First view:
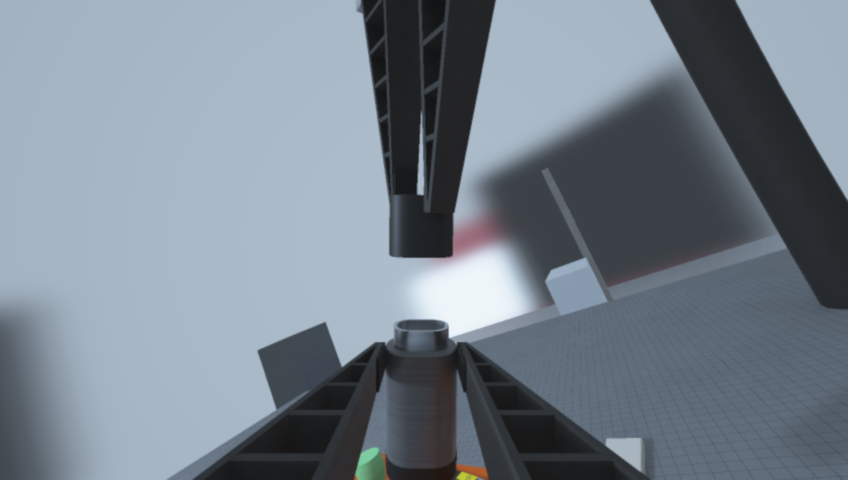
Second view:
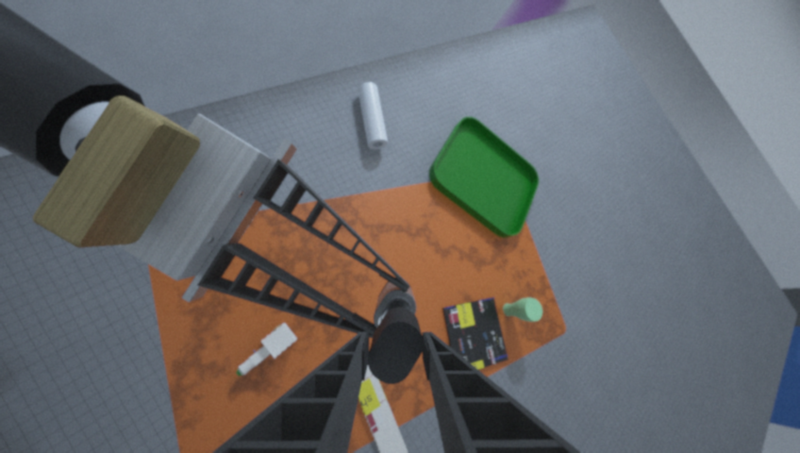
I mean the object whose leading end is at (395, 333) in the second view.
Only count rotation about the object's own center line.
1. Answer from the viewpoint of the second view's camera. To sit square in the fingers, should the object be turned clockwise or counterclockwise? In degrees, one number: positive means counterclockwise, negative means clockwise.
32
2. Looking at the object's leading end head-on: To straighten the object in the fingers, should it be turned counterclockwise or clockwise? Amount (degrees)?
32° clockwise
